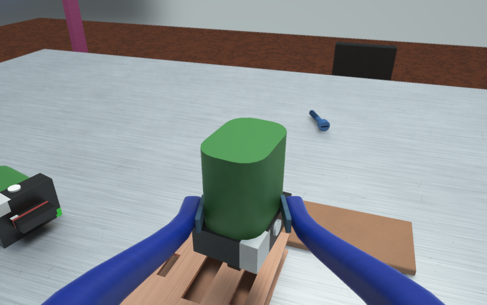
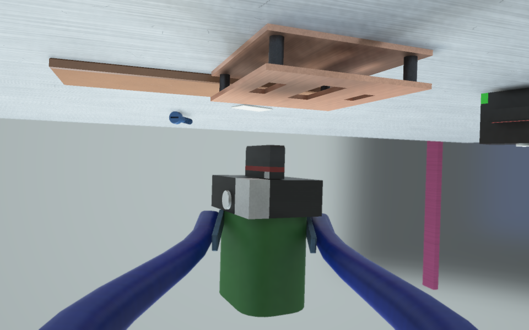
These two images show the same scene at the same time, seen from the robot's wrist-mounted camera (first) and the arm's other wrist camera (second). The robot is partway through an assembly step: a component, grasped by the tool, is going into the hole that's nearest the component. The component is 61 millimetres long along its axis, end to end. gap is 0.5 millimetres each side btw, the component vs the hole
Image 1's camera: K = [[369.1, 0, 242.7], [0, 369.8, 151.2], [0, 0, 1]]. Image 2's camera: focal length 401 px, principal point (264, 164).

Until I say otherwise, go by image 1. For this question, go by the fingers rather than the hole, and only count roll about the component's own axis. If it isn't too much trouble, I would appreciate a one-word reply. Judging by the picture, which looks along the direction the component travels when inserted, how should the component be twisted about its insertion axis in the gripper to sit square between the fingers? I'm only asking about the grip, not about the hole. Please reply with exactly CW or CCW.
CCW
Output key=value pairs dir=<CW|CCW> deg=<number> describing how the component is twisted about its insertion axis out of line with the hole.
dir=CW deg=5
